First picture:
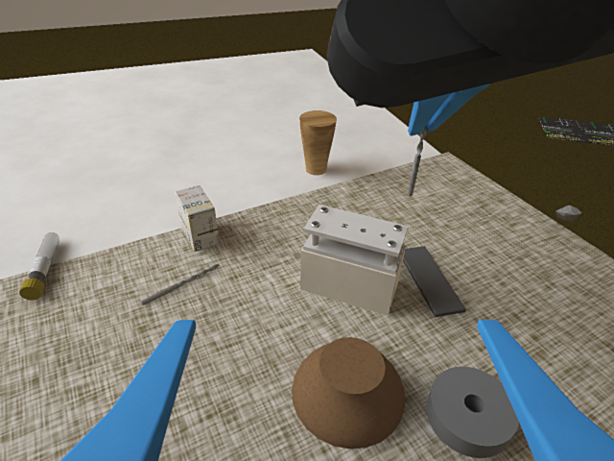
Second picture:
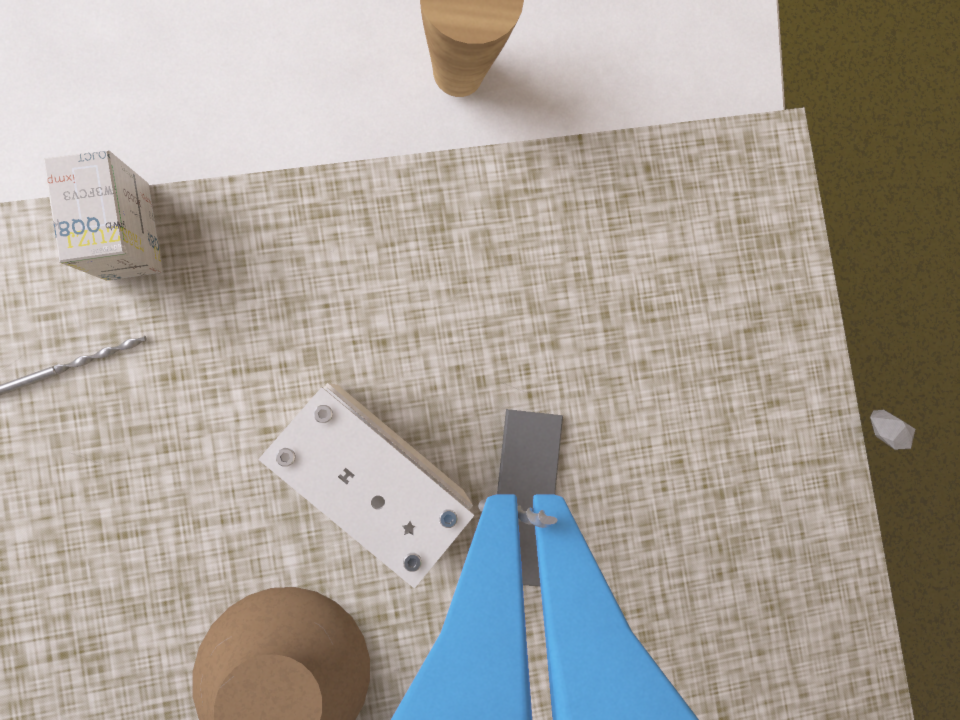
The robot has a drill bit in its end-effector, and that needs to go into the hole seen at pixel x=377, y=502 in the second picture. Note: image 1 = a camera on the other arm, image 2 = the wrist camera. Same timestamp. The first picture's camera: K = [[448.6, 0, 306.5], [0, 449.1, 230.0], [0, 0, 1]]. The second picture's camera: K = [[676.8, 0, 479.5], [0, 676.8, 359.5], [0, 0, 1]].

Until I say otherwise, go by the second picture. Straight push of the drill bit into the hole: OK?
No. Tilt the drill bit's tail end 5° left and 6° down in the image, pivoting on its leading end. Move the drill bit 28.9 mm left and 1.6 mm down in the image. Then guide it straight in.
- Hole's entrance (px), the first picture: (363, 230)
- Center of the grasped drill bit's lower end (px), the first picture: (409, 195)
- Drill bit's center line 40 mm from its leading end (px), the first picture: (423, 130)
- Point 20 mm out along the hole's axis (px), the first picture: (367, 203)
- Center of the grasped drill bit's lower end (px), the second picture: (484, 505)
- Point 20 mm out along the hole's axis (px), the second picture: (375, 514)
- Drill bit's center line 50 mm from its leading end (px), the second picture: (537, 517)
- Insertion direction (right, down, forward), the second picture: [-0.11, 0.05, 0.99]
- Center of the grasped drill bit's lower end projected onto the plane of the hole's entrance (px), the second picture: (476, 495)
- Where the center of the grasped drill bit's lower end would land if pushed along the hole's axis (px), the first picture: (404, 220)
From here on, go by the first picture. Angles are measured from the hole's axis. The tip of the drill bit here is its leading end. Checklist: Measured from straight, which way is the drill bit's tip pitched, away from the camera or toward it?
The tip is pitched 8° toward the camera.
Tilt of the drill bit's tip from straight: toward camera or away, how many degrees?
Toward, 8°
